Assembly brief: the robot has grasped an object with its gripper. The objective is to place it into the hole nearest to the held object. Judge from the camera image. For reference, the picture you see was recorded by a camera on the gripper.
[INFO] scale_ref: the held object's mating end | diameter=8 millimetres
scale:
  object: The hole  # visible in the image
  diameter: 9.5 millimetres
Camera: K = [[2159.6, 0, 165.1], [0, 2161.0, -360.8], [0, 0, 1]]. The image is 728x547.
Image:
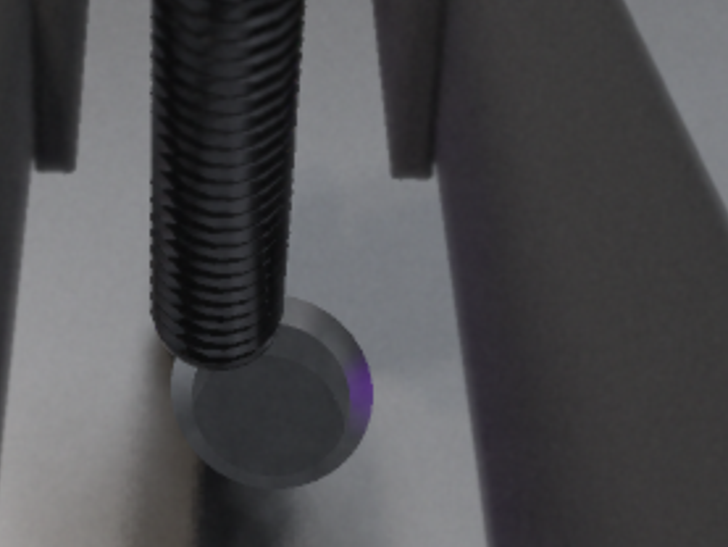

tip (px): (216, 313)
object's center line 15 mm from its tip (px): (221, 169)
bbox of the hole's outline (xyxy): [192, 313, 351, 467]
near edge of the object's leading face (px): (210, 372)
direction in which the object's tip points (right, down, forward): [0.00, 0.74, 0.68]
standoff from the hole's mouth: 2 mm
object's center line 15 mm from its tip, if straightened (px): (224, 185)
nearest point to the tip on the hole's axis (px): (273, 370)
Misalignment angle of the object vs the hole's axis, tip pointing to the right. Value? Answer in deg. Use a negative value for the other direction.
1
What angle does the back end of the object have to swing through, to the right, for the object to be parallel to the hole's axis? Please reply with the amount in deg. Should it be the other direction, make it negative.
1
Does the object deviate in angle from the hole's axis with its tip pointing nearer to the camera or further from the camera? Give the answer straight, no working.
nearer
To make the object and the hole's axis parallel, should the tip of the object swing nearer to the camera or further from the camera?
further
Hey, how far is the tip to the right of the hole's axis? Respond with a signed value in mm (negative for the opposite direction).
-4
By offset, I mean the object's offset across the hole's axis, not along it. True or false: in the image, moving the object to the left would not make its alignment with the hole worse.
False
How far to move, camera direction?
3 mm toward the camera.
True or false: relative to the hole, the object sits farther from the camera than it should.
True
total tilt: 4 degrees
